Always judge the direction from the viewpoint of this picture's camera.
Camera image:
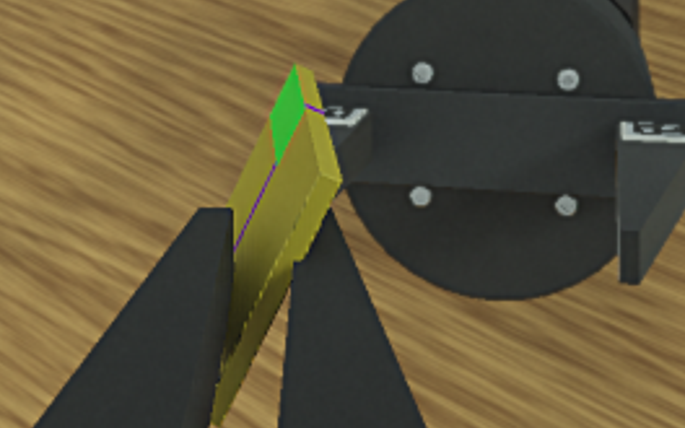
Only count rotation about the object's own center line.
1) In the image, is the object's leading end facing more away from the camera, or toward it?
Away
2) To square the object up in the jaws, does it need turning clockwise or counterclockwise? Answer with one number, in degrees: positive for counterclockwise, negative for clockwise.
26
